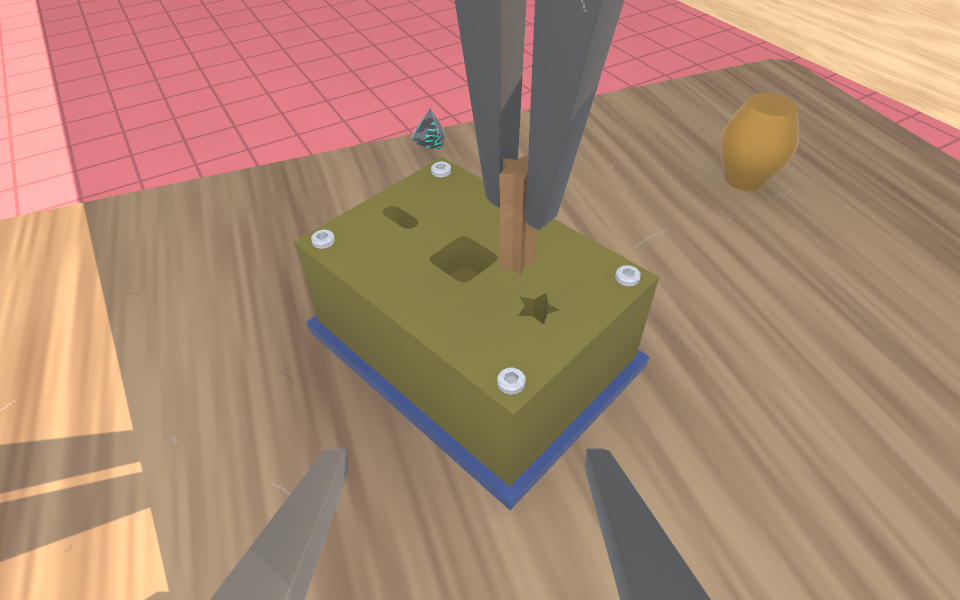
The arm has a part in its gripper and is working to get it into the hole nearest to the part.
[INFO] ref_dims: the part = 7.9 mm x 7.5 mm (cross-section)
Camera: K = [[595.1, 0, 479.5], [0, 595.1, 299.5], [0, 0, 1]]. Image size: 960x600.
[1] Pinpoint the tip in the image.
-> (516, 262)
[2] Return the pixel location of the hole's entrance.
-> (537, 306)
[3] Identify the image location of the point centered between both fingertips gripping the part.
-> (520, 211)
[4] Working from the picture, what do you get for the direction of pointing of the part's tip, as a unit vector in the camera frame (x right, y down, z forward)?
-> [0.03, 0.64, 0.77]
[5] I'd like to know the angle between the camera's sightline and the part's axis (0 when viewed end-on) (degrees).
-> 43
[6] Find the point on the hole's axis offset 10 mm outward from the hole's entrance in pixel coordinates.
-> (540, 276)
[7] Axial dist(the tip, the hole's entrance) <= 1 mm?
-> no
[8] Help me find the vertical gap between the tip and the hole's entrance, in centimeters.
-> 1.03
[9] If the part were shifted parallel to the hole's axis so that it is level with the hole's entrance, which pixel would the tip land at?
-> (514, 293)
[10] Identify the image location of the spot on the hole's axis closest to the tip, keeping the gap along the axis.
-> (540, 275)
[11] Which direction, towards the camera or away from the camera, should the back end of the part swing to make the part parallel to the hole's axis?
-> away
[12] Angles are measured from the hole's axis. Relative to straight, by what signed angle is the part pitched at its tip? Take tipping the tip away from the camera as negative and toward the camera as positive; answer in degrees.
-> -4°
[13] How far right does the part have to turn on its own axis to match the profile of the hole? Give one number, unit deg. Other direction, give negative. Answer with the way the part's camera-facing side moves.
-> 0
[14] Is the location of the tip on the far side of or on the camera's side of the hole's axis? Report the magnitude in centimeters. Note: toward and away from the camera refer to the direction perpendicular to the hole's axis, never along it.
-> 0.37 cm to the far side
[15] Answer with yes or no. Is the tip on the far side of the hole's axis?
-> yes
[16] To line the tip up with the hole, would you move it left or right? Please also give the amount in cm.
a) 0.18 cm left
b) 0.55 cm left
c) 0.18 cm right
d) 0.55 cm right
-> d
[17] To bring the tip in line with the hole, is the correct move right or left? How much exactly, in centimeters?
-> 0.55 cm right
